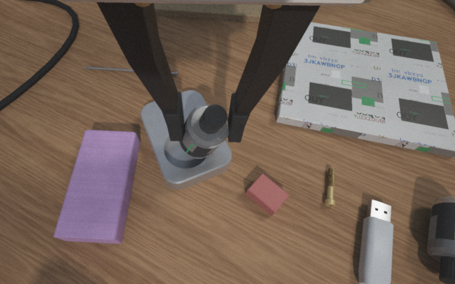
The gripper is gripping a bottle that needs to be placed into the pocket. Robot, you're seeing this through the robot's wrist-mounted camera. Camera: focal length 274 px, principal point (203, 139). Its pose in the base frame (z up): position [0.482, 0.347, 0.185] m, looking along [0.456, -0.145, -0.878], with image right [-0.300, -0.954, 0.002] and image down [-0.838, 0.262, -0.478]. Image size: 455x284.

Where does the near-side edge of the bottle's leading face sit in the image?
(197, 156)

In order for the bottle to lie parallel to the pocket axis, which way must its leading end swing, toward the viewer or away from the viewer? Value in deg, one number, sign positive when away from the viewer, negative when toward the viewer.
-13

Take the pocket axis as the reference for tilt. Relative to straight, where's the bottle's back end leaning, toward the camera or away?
It's leaning toward the camera.

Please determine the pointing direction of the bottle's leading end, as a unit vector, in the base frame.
[0.26, 0.16, -0.95]

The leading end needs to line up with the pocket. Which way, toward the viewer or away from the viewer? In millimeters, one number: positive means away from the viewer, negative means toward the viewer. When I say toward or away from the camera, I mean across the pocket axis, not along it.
-2

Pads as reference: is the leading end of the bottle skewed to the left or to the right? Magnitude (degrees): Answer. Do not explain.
13 deg left

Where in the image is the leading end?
(196, 141)

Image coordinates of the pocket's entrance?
(186, 147)

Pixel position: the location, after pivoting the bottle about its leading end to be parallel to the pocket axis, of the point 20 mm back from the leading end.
(196, 125)

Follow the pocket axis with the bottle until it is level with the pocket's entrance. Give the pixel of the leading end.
(196, 144)

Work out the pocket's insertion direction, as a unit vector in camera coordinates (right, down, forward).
[0.00, 0.48, 0.88]

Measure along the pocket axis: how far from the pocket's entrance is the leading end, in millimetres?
4 mm

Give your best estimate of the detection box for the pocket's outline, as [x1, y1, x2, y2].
[163, 128, 208, 168]

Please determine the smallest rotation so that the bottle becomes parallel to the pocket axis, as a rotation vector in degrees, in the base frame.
[-9, 15, 0]
